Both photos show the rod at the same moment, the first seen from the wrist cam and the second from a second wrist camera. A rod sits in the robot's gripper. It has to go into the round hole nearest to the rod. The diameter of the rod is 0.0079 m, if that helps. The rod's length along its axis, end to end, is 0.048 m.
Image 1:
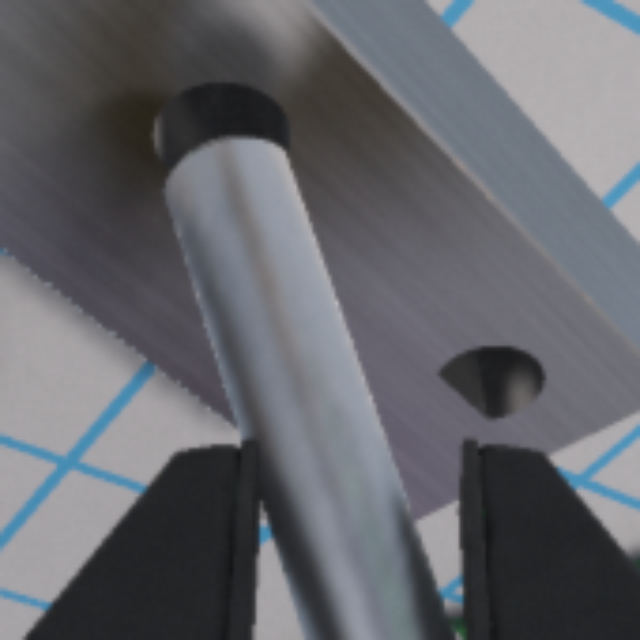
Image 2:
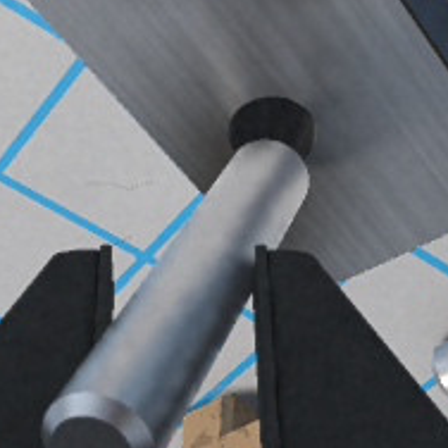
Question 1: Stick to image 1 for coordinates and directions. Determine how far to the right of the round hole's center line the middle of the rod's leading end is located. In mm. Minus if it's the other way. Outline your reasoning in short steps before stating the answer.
Leading end at (221, 164), round hole at (222, 136)
Gap along the axis ≈ 4.5 mm
Pushed straight in, it lands at (220, 117)
Its miss has a component of 1.3 px to the left
Scale that way ≈ 15.61 px/mm
Offset = 1.3 / 15.61 = 0.1 mm
Answer: -0.1
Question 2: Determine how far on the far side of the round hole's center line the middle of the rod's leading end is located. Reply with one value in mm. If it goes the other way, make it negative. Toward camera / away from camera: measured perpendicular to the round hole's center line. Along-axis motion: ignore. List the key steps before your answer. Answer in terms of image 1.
Image 1: leading end at (221, 164), round hole at (222, 136)
Image 2: leading end at (271, 174), round hole at (272, 133)
Let g be the gap along the axis, d the offset away from image 1's camera, and s the offset to the right in image 1
s ≈ -0.1 mm
In image 1 it looks 1.7 mm out along the axis: 0.65 g + 0.76 d = 1.7
In image 2 it looks 4.0 mm out along the axis: 0.6 g - 0.8 d - 0.06 s = 4.0
Solving: g = 4.5 mm, d = -1.6 mm
Answer: -1.6
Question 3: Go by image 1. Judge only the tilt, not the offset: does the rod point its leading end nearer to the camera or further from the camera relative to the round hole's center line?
nearer
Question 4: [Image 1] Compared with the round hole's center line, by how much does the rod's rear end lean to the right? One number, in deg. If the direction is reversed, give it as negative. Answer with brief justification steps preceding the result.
Leading end at (221, 164)
30 mm back along its center line: (368, 602)
If it were straight, that would be at (232, 556)
The difference has a component of 139.2 px to the right
At about 18.84 px/mm, that's 139.2 / 18.84 = 7.4 mm
Its rear end leans asin(7.4 / 30) = 14° that way, so its leading end points to the left
Answer: 14
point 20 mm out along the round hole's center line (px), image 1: (228, 366)
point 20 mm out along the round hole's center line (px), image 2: (269, 270)
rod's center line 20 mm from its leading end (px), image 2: (213, 263)
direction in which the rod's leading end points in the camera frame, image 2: [0.30, -0.41, 0.86]
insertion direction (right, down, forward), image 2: [0.07, -0.66, 0.75]
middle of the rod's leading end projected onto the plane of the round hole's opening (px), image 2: (271, 146)
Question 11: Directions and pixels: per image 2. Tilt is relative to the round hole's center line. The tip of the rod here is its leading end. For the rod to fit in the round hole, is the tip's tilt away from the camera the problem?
Yes
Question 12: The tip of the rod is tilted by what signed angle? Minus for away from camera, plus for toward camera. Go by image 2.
-16°
